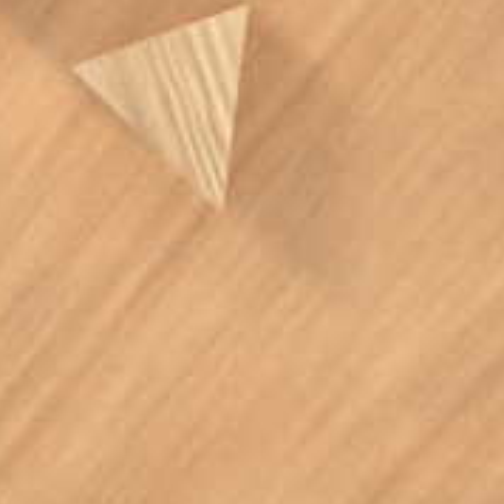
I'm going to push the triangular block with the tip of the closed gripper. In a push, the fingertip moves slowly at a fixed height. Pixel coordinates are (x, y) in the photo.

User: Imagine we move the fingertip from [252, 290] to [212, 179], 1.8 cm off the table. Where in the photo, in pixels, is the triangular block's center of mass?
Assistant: [183, 92]

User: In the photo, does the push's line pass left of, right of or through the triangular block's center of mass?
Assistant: Through it

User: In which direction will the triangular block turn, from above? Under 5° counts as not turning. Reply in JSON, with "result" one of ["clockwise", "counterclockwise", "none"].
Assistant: {"result": "none"}
